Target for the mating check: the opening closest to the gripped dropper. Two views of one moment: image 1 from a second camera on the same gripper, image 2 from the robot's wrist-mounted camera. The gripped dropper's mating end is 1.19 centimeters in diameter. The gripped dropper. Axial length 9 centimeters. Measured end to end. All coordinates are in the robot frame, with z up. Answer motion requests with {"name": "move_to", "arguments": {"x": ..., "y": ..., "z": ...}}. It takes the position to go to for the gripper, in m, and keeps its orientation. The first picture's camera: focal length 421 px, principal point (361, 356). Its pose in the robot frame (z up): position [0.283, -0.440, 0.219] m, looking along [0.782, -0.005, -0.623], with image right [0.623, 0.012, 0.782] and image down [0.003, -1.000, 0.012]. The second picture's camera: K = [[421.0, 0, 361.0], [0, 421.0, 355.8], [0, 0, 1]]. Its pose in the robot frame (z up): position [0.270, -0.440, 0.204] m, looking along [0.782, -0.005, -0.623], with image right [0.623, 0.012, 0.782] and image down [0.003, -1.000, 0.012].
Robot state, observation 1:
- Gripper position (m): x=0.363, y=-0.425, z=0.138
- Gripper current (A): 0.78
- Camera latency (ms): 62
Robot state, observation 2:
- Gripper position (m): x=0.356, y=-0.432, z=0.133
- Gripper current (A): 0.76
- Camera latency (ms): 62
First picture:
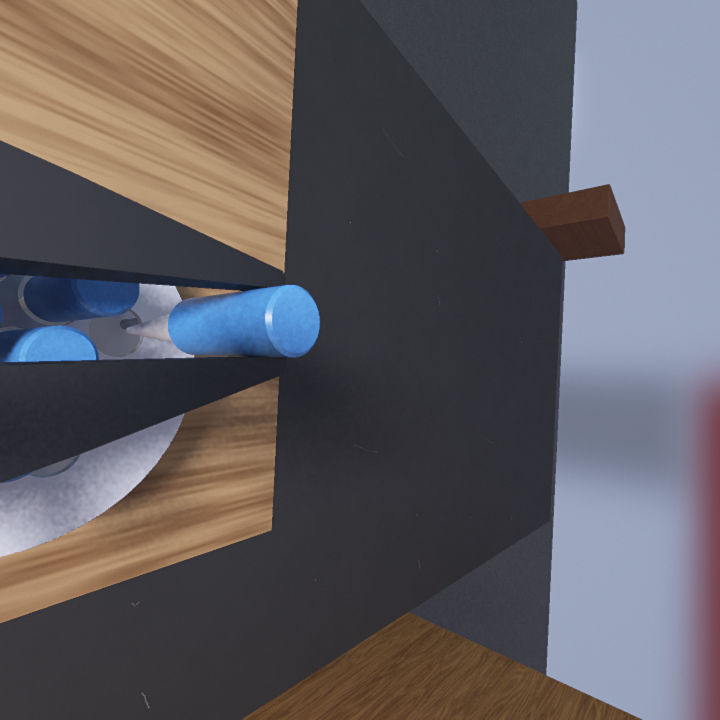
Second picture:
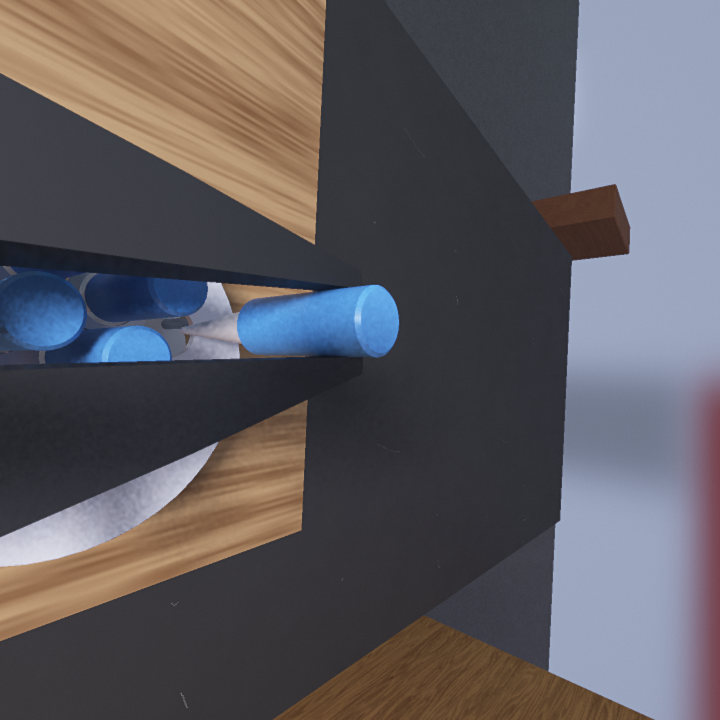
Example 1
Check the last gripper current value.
0.76 A
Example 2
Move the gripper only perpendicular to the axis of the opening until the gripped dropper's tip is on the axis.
{"name": "move_to", "arguments": {"x": 0.355, "y": -0.432, "z": 0.133}}
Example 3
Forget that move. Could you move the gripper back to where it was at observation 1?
{"name": "move_to", "arguments": {"x": 0.363, "y": -0.425, "z": 0.138}}
